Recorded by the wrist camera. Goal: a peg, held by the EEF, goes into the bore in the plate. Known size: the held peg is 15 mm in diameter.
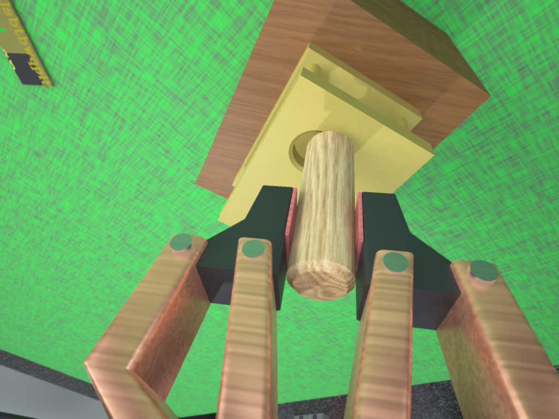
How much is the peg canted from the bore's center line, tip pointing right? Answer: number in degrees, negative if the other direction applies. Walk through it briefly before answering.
Tip at (330, 148)
50 mm back along its center line: (320, 281)
If it were straight, that would be at (319, 278)
The difference has a component of 0.9 px right
At about 4.73 px/mm, that's 0.9 / 4.73 = 0.2 mm
Its back end leans asin(0.2 / 50) = 0° that way
Answer: 0
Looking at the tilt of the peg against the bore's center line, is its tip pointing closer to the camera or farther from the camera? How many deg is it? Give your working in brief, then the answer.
If it were straight, the peg would be seen about 33° from end-on
It's seen about 34° from end-on
Its back end leans 34 - 33 = 1° farther from the camera, so its tip points closer to the camera
Answer: 1 degree closer
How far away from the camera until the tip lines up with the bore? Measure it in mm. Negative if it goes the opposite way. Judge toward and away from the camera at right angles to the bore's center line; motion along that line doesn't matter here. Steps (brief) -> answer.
Tip at (330, 148), bore at (315, 154)
Gap along the axis ≈ 0.3 mm
Pushed straight in, it lands at (330, 148)
Its miss has a component of 7.5 px closer to the camera
Scale that way ≈ 2.6 px/mm
Offset = 7.5 / 2.6 = 2.9 mm
Answer: 2.9
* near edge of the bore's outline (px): (317, 133)
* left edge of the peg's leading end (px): (312, 147)
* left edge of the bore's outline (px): (292, 152)
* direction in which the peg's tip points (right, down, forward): [0.15, -0.70, 0.69]
